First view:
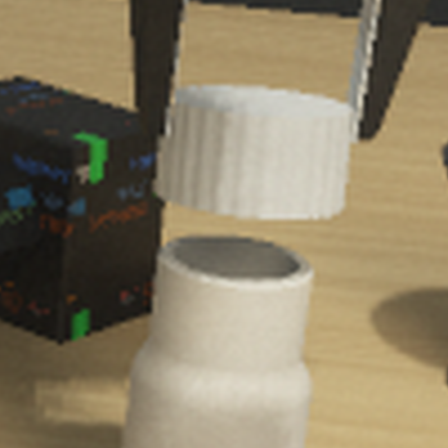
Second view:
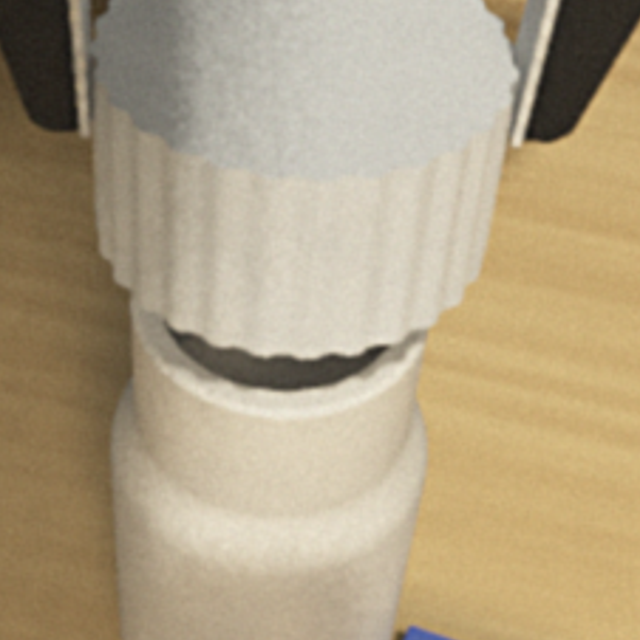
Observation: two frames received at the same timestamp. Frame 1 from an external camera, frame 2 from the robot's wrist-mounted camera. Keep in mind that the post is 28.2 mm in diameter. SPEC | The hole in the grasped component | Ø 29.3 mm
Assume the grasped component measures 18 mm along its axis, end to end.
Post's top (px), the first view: [235, 258]
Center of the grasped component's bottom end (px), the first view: [248, 199]
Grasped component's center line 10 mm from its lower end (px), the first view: [253, 144]
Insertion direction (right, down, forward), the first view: [-0.07, 0.96, 0.28]
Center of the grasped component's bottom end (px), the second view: [291, 222]
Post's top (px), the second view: [281, 294]
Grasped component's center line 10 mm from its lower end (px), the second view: [298, 129]
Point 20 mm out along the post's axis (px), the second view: [293, 138]
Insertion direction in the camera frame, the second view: [-0.03, 0.62, 0.78]
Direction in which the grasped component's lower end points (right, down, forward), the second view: [-0.04, 0.71, 0.71]
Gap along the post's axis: 12 mm
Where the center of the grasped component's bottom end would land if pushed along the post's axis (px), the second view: [283, 313]
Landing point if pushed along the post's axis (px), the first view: [240, 263]

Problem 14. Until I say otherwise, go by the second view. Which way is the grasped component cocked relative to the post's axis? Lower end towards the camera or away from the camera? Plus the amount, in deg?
6.5° towards

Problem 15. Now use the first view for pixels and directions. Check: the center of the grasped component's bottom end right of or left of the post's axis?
Right

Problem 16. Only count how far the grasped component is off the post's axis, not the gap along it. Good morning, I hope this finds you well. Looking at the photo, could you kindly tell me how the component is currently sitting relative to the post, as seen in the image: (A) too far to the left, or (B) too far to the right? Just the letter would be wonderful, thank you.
B
